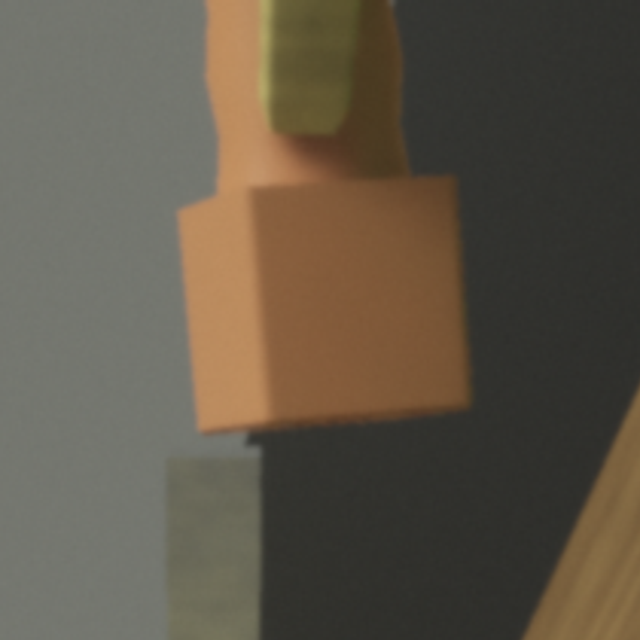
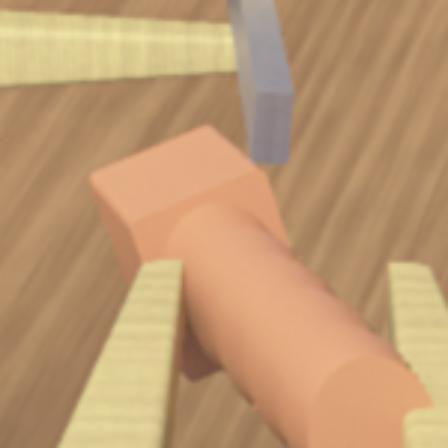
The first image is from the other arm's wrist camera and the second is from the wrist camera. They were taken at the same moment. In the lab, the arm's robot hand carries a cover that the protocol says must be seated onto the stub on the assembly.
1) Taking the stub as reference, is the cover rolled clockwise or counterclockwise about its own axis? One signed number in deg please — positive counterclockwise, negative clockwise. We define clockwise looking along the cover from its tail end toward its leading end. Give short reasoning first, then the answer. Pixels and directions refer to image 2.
Across its leading end, its midline runs from (114, 251) to (238, 198)
Matched to the stub, that would run from (110, 227) to (242, 222)
So it's rolled about 22° counterclockwise
Answer: 22

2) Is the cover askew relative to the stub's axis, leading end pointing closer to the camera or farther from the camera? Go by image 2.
Farther

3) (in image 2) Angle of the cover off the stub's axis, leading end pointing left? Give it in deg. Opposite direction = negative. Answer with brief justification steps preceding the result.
Leading end at (176, 225)
30 mm back along its center line: (309, 366)
If it were straight, that would be at (189, 410)
The difference has a component of 124.8 px right
At about 16.41 px/mm, that's 124.8 / 16.41 = 7.6 mm
Its tail end leans asin(7.6 / 30) = 15° that way, so its leading end points left
Answer: 15

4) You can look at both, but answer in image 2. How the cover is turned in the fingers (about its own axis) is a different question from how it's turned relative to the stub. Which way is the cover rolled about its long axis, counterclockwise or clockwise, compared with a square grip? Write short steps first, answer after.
Across its leading end, its midline runs from (114, 251) to (238, 198)
Square in the fingers, that would run from (110, 230) to (242, 219)
So it's rolled about 19° counterclockwise
Answer: Counterclockwise

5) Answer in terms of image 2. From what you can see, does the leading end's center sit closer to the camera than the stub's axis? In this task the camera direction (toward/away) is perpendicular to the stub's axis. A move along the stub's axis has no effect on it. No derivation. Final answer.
No

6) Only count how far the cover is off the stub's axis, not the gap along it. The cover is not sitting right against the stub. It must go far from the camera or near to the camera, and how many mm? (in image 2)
Near to the camera, by 5.4 mm.
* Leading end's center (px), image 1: (334, 422)
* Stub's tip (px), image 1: (213, 451)
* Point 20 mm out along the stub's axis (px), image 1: (213, 89)
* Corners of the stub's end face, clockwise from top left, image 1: (166, 445), (260, 445), (260, 456), (165, 456)
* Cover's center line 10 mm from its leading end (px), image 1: (318, 235)
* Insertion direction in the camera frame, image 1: [0.00, 0.91, 0.41]
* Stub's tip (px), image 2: (272, 128)
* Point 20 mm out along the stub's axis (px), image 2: (291, 232)
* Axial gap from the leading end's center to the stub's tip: 3.2 mm
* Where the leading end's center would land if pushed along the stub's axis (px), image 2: (175, 209)
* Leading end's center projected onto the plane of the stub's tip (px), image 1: (333, 479)

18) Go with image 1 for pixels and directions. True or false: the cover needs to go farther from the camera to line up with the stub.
True

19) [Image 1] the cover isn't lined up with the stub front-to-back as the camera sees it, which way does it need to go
back, away from the camera
